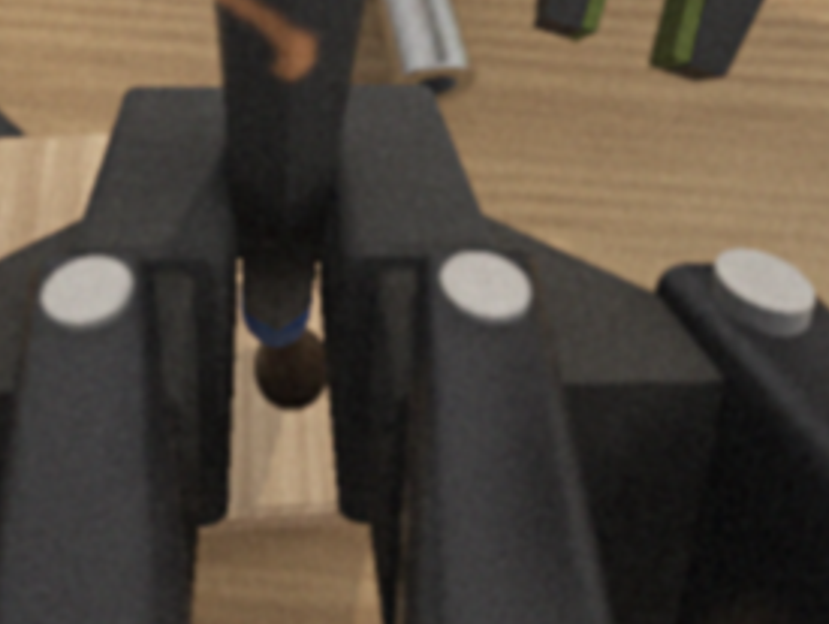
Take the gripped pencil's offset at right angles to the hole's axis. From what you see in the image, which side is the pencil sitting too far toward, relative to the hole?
The left

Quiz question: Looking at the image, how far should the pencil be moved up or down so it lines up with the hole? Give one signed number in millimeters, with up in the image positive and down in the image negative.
-4.6 mm

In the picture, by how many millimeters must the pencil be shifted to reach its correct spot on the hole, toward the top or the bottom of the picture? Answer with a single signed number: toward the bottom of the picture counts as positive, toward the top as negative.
+4.6 mm
